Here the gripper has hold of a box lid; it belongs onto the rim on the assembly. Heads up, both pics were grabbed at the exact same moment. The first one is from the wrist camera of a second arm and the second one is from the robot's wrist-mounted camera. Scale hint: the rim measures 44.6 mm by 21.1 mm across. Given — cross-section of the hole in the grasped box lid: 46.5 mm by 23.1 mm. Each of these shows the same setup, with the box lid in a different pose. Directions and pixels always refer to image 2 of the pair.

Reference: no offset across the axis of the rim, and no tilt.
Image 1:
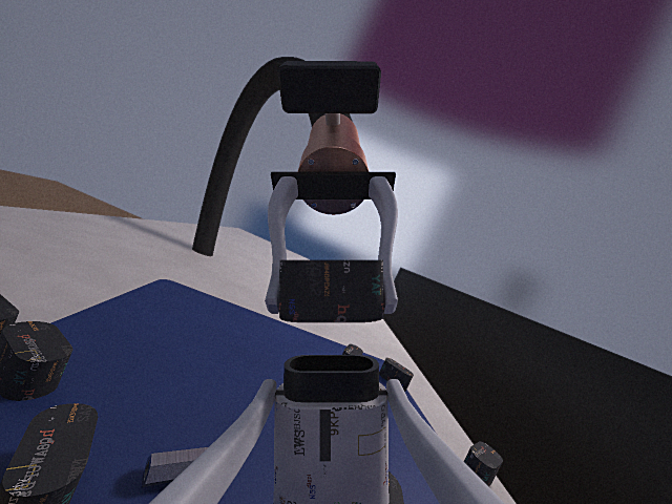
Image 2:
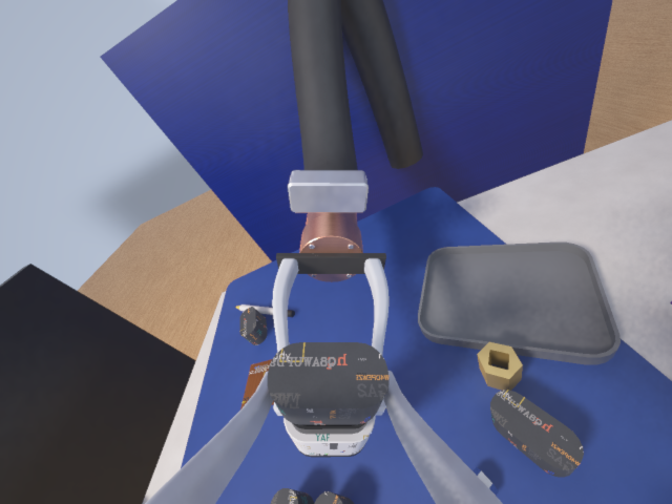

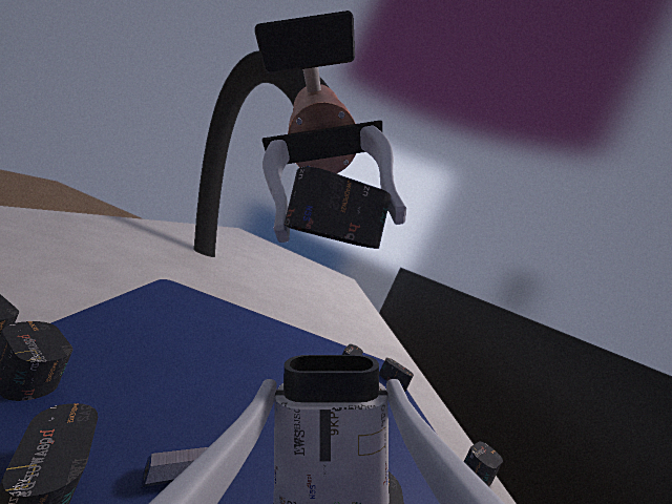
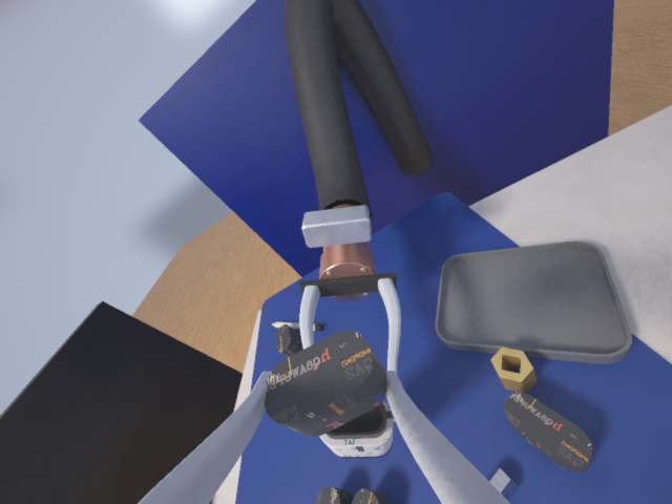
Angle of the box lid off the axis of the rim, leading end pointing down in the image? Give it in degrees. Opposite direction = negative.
1
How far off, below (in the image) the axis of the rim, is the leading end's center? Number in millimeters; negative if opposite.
4
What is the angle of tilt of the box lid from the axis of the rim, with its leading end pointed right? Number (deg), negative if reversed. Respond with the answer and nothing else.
13
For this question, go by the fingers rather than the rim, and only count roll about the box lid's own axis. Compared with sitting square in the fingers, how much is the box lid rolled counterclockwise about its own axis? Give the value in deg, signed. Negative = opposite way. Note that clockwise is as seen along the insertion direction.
18
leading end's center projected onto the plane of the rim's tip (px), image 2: [352, 422]

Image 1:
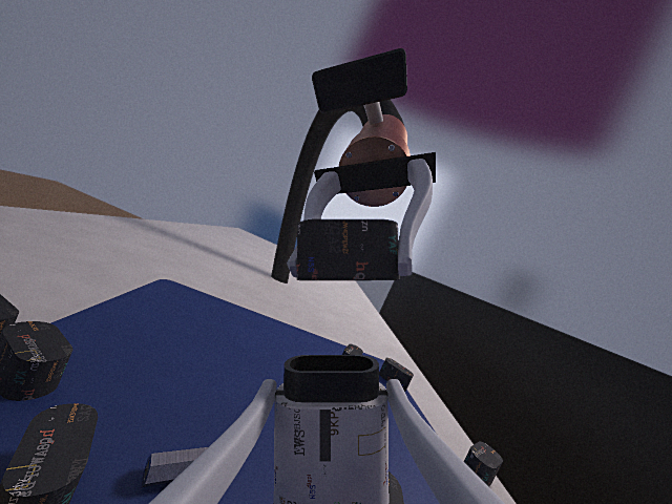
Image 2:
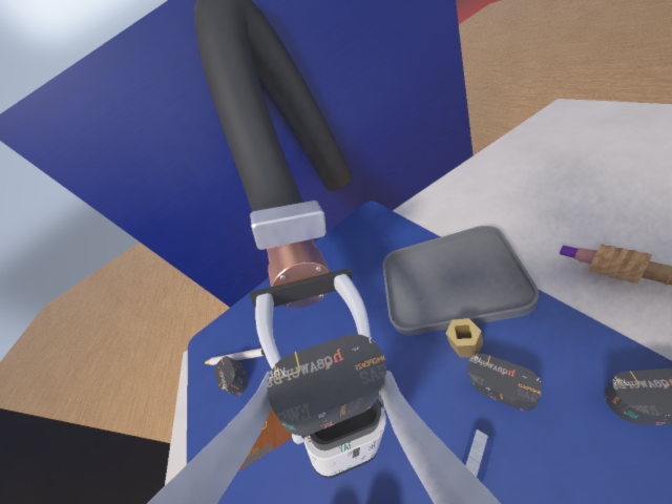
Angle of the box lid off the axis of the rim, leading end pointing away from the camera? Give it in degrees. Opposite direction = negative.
5
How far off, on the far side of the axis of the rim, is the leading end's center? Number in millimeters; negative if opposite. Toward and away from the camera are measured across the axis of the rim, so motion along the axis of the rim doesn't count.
-2
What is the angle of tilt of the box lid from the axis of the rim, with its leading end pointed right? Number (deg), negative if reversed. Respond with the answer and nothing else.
-2
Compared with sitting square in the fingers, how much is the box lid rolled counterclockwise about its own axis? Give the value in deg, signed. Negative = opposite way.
19
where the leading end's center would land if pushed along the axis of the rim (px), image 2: [331, 420]

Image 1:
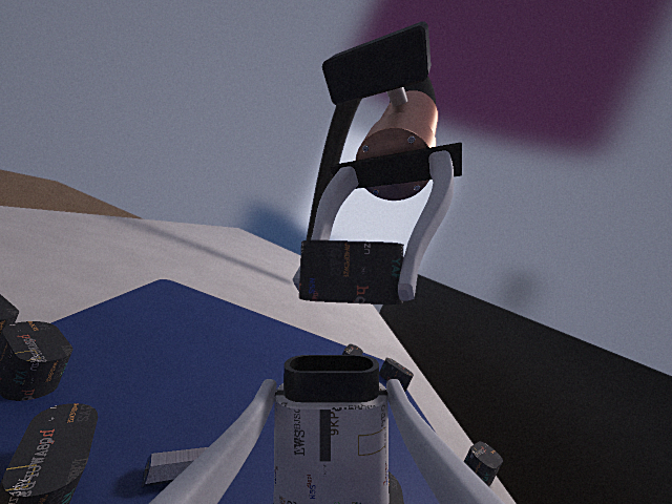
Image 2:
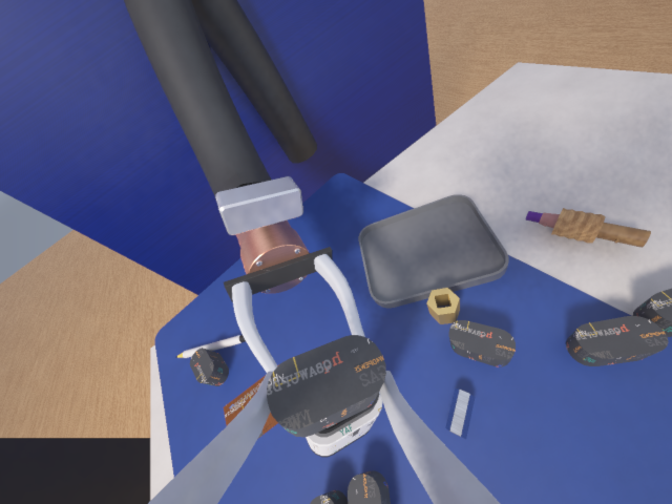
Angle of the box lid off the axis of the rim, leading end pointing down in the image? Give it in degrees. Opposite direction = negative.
-3
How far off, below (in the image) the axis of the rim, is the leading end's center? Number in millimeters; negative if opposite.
4
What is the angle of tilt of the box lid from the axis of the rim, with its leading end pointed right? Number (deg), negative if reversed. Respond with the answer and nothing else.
1
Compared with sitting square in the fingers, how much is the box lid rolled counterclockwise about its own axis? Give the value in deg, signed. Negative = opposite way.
22
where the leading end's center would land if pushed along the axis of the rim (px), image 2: [329, 408]

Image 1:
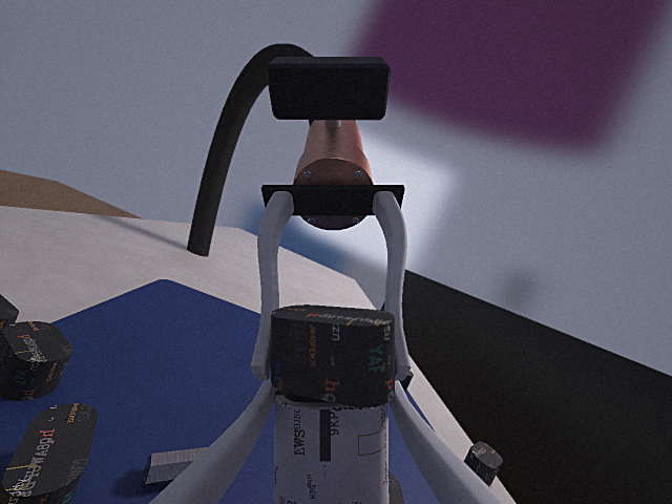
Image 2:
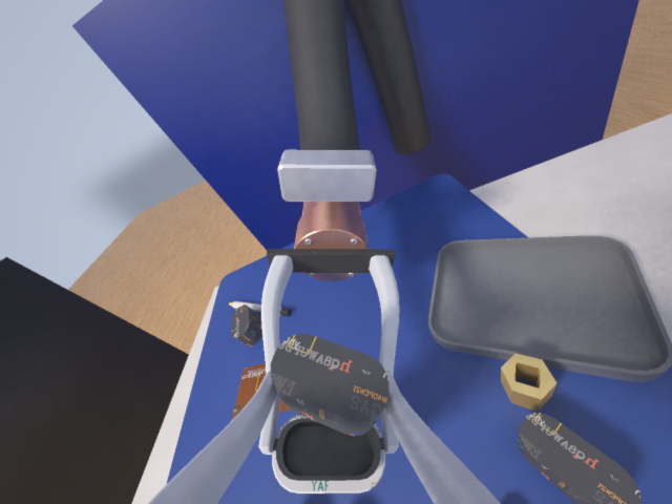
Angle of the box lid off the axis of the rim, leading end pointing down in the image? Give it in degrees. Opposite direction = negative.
2
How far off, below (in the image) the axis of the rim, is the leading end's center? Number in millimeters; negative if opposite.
-21
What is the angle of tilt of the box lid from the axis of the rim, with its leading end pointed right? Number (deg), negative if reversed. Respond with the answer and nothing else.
0
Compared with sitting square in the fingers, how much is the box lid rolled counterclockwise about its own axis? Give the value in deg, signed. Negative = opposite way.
-20
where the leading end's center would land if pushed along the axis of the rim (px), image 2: [329, 393]
